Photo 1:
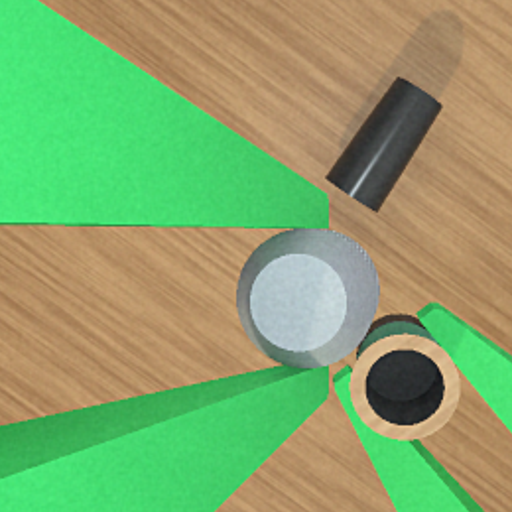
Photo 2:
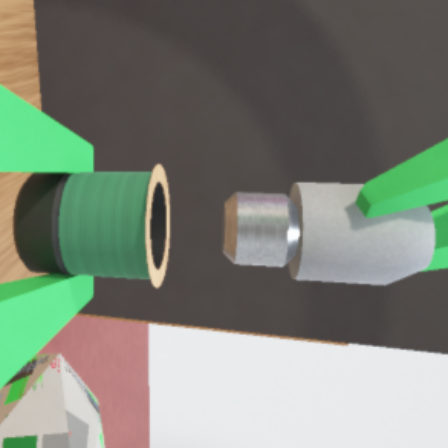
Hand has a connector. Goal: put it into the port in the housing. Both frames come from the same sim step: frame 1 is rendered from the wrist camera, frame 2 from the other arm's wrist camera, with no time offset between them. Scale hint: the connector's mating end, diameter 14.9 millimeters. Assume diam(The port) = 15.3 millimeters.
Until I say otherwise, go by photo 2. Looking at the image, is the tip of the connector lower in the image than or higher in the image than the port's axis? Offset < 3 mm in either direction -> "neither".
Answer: neither

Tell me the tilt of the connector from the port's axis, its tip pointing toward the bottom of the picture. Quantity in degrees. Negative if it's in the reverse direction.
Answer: -1

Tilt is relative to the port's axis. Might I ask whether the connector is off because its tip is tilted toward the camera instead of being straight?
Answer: Yes

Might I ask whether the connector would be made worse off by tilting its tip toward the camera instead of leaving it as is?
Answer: Yes

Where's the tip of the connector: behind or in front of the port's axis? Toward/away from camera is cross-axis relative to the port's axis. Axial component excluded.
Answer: Behind

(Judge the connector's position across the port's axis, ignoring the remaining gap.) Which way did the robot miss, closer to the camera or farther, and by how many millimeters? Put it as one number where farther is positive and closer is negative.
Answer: +26.1 mm

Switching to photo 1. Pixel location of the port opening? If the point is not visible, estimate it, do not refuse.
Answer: (404, 387)

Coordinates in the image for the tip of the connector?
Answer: (327, 284)

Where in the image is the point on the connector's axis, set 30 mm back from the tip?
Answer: (305, 297)

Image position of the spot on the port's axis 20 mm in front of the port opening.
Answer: (411, 426)

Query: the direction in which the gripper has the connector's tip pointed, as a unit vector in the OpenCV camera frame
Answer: [0.14, 0.00, 0.99]

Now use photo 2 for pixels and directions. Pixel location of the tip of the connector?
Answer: (223, 227)

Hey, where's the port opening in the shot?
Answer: (158, 225)

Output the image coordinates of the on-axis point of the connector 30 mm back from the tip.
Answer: (378, 234)

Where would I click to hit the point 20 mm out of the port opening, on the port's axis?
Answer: (281, 228)

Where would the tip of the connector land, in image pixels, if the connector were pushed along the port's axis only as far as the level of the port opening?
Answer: (182, 226)

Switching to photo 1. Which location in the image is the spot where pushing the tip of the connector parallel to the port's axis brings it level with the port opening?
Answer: (329, 275)

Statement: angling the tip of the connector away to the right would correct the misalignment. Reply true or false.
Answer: false

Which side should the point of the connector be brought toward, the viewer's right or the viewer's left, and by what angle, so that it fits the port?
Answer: The viewer's left, 4°
